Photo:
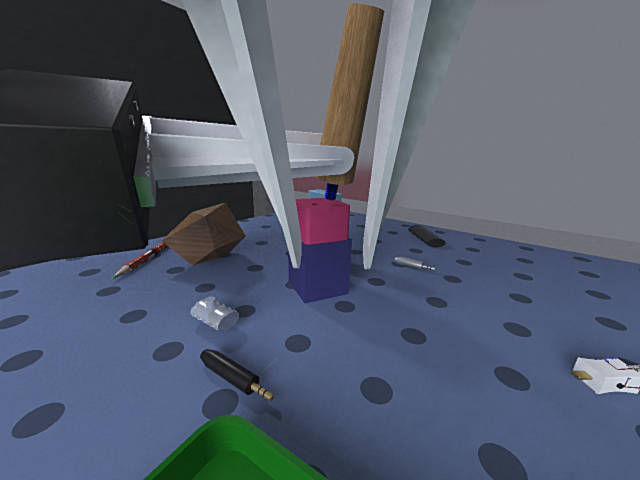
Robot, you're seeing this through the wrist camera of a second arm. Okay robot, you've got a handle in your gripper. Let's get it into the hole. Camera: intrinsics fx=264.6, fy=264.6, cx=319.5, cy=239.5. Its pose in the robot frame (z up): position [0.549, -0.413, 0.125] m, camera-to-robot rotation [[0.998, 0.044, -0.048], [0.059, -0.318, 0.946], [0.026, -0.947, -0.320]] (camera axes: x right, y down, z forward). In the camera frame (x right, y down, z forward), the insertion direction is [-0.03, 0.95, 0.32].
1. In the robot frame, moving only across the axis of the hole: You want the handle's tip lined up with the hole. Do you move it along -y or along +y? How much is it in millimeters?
Unclear from this view: probably between 13.0 mm -y and 4.0 mm +y. A closer look or another angle would help.
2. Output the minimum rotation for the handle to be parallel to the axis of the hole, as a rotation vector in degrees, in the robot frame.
[-15, -8, 0]
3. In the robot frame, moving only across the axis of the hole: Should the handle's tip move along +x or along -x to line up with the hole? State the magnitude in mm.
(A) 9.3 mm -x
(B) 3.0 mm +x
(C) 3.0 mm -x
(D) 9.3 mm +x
A
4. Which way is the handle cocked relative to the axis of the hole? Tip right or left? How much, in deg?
8 degrees left
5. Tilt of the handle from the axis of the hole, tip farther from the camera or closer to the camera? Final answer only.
farther
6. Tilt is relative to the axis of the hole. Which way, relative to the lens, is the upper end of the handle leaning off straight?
Toward the lens
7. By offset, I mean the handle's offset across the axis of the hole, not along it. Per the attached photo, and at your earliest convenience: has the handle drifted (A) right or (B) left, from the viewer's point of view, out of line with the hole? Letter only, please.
A
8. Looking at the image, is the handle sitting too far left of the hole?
No
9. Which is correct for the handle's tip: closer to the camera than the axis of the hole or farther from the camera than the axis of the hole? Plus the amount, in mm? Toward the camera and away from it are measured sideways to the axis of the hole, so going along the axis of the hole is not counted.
Hard to tell from this view: somewhere between 2.0 mm closer and 16.0 mm farther. A closer look or another angle would help.
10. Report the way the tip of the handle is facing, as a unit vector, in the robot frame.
[-0.14, 0.26, -0.96]
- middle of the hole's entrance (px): [318, 204]
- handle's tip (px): [330, 198]
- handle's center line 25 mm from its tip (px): [335, 169]
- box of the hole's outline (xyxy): [311, 203, 325, 205]
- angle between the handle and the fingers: 90 degrees
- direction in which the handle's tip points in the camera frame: [-0.15, 0.82, 0.56]
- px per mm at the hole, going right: 1.2
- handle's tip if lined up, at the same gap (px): [318, 198]
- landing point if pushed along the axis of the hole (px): [329, 203]
